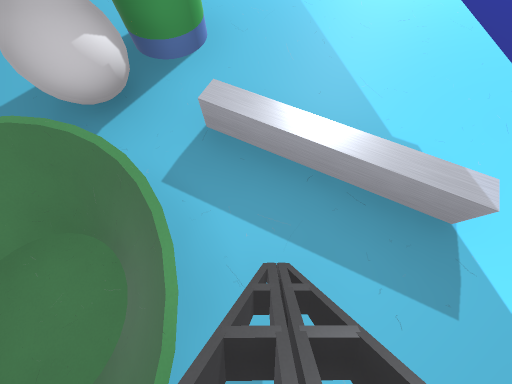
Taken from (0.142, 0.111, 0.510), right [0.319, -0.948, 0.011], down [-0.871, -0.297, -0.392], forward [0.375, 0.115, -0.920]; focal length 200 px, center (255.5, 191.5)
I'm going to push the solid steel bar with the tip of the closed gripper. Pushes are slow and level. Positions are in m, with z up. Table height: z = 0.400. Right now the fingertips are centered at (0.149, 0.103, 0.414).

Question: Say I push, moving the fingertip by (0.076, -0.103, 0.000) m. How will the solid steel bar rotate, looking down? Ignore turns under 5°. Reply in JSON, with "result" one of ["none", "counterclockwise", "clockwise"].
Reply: {"result": "counterclockwise"}
